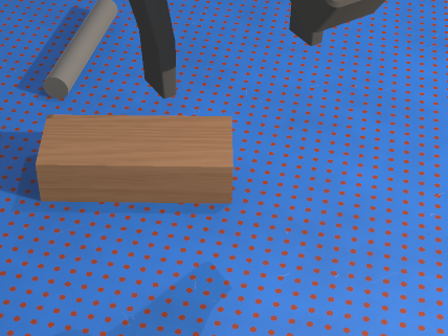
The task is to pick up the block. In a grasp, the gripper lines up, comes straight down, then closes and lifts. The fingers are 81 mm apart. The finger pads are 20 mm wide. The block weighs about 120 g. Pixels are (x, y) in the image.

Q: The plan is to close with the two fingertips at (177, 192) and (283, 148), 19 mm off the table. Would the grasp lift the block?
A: No.
